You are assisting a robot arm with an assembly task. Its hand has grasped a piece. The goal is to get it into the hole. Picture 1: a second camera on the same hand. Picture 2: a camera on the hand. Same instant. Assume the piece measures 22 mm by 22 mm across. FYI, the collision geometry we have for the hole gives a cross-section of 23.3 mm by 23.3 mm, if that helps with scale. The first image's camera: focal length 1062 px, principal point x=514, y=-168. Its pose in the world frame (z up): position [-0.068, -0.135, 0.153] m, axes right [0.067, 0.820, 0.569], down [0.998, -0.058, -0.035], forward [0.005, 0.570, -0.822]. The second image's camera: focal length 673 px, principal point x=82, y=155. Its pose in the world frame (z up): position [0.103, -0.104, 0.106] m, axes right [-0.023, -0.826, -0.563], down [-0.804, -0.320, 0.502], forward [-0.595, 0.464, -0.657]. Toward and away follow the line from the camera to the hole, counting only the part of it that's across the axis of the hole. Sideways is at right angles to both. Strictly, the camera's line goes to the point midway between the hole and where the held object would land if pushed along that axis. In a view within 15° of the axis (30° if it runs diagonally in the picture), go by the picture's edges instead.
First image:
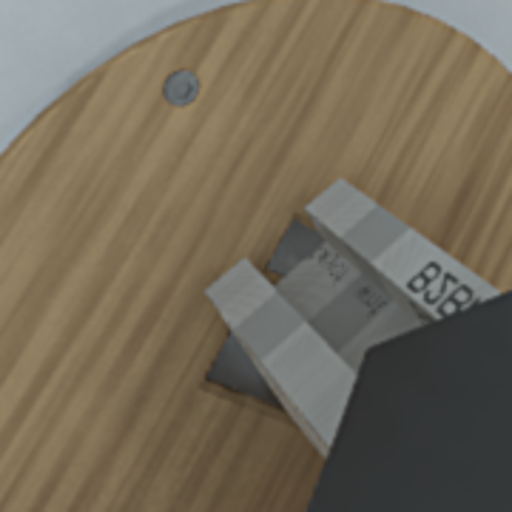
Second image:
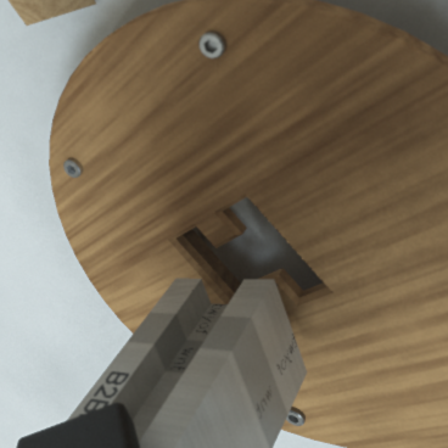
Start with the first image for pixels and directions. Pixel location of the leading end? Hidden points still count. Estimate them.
x=310, y=288
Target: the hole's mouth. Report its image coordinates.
x=317, y=329
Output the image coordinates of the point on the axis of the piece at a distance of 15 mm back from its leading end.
x=357, y=335
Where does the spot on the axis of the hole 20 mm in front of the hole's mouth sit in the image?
x=381, y=383
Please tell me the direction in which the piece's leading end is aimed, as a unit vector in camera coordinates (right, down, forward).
[-0.55, -0.03, 0.83]
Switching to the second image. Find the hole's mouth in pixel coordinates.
x=244, y=264
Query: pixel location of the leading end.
x=241, y=320
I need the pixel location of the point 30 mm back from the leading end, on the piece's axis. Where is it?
x=175, y=429
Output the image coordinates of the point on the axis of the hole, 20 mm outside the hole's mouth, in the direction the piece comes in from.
x=200, y=329
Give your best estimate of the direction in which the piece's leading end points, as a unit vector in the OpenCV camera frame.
[0.55, -0.46, 0.70]
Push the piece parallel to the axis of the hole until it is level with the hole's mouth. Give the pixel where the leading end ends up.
x=254, y=300
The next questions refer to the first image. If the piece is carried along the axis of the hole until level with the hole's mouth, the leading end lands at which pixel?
x=292, y=274
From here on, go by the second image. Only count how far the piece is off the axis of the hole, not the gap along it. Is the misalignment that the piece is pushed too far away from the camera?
Yes
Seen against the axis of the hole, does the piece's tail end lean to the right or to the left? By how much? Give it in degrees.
right, 0.2°
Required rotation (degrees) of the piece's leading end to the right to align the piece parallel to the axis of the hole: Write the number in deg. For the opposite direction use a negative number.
+0.2
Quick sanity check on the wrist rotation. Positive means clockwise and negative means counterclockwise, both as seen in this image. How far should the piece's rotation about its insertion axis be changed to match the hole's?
-24.6°
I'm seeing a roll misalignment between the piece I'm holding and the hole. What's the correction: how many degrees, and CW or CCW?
24.6° CCW
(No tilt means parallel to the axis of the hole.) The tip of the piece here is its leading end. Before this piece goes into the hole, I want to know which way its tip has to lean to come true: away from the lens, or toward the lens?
Toward the lens
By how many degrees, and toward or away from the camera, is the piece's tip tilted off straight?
3.8 degrees, away from the camera.
